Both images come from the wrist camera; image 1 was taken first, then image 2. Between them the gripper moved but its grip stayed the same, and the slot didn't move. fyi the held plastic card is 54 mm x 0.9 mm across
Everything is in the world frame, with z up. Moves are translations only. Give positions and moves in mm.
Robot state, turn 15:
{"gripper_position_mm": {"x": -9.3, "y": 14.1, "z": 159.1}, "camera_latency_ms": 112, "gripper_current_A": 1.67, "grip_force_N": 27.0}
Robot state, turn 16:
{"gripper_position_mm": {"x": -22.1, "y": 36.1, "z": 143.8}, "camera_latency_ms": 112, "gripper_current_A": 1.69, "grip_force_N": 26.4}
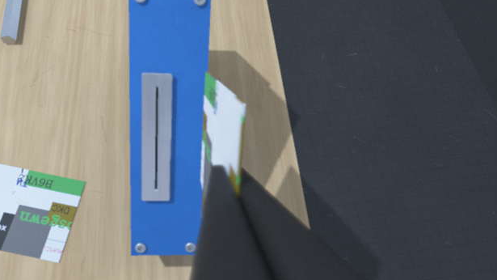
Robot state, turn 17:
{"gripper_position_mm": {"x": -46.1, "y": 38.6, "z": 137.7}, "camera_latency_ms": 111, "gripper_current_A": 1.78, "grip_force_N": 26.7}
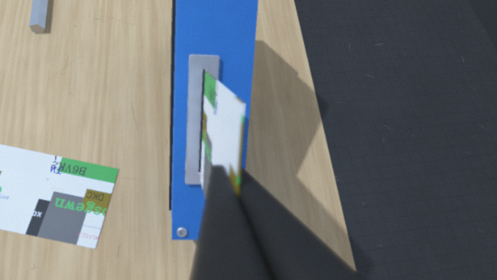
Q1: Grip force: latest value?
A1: 26.7 N
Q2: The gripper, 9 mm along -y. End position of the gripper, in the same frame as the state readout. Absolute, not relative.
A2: {"x": -46.1, "y": 29.6, "z": 137.7}
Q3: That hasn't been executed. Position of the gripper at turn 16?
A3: {"x": -22.1, "y": 36.1, "z": 143.8}
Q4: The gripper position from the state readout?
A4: {"x": -46.1, "y": 38.6, "z": 137.7}
